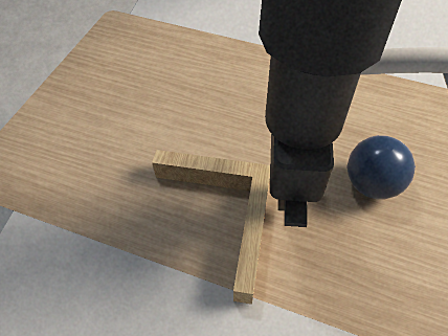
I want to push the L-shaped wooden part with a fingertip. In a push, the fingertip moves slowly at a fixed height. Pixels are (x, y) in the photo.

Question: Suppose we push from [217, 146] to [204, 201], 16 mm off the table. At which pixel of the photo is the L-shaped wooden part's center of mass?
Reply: [230, 201]

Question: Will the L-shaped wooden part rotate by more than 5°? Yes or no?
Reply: Yes
